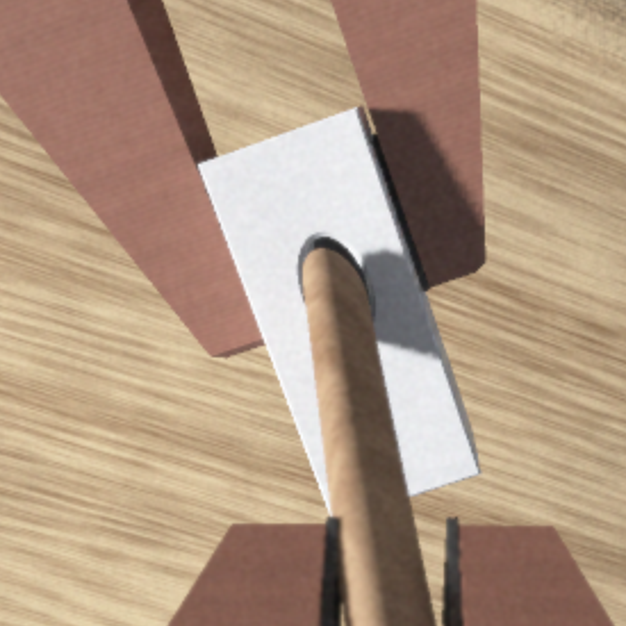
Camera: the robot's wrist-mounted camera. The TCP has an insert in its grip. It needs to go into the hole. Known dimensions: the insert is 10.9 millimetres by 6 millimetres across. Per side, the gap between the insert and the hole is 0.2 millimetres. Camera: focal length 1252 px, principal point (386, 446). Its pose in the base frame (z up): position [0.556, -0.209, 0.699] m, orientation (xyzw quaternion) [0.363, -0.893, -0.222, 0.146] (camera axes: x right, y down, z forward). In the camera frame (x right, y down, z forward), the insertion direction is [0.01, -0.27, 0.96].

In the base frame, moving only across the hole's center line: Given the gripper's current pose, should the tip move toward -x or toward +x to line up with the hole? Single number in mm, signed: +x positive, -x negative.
-0.1
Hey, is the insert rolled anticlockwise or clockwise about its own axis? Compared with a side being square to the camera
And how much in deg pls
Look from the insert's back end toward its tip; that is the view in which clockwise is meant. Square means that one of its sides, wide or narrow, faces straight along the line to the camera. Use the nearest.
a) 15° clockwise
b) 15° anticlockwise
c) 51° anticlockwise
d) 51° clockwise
b
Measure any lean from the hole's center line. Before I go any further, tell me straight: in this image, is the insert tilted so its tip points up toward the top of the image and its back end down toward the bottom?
Yes
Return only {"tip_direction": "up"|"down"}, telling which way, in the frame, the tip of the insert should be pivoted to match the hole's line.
{"tip_direction": "down"}
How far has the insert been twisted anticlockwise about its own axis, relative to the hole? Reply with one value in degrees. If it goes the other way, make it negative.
4
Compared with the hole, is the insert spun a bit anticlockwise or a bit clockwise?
anticlockwise
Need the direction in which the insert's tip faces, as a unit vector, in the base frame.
[0.06, -0.04, -1.00]
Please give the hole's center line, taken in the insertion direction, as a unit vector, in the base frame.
[-0.26, 0.10, -0.96]
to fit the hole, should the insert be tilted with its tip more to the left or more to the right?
right
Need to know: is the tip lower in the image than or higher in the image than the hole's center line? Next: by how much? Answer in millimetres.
higher, 0.2 mm
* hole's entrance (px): (336, 288)
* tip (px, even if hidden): (335, 290)
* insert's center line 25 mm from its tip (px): (357, 420)
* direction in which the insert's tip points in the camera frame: [-0.11, -0.56, 0.82]
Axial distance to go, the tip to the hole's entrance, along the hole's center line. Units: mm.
Hard to tell from nearly end-on: roughly 0 to 12 mm. A look from the side would settle it.
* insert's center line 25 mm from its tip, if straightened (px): (320, 334)
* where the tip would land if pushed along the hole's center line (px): (336, 287)
